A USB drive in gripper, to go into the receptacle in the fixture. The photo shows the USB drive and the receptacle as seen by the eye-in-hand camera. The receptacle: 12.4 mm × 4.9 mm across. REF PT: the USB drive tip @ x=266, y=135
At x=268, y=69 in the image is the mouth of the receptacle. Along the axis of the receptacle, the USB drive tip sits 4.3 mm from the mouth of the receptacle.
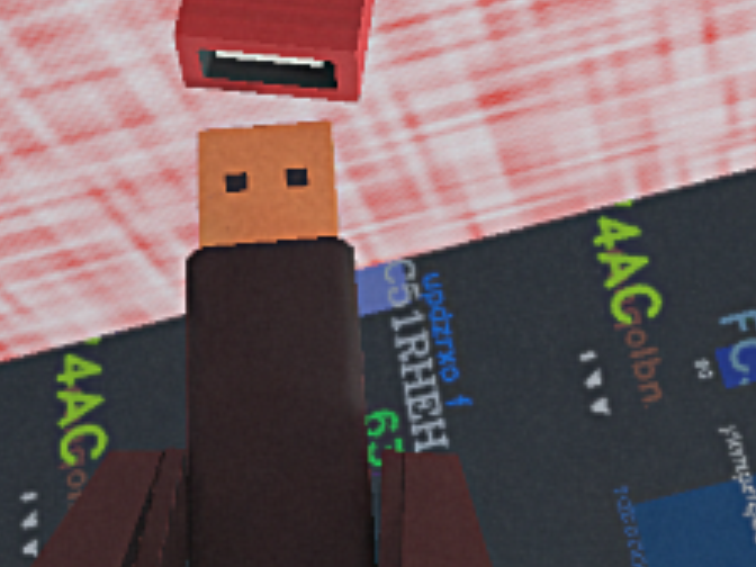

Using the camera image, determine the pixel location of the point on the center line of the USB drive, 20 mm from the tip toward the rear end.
x=274, y=345
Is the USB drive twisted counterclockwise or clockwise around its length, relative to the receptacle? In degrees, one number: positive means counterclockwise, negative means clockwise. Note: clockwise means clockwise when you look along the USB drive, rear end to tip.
0.0
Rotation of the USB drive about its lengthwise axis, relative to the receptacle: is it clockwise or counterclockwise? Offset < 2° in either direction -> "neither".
neither
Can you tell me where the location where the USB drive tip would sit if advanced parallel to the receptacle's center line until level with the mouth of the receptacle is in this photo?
x=274, y=94
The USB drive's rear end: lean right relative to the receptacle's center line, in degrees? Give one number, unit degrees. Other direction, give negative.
+11.2
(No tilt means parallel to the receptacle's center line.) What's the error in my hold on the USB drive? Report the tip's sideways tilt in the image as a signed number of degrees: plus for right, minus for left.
-11.2°
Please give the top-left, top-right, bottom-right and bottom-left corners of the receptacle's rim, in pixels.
x=197, y=48, x=335, y=61, x=337, y=90, x=202, y=77
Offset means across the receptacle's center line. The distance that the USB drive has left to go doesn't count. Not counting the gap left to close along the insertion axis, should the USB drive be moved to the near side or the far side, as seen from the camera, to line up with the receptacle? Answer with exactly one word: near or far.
near
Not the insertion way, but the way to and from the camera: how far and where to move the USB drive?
4.2 mm closer to the camera
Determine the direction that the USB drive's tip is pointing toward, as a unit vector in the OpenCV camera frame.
[-0.10, -0.81, 0.57]
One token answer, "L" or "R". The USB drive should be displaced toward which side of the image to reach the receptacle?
L
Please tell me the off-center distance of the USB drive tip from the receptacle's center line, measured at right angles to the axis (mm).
4.3 mm
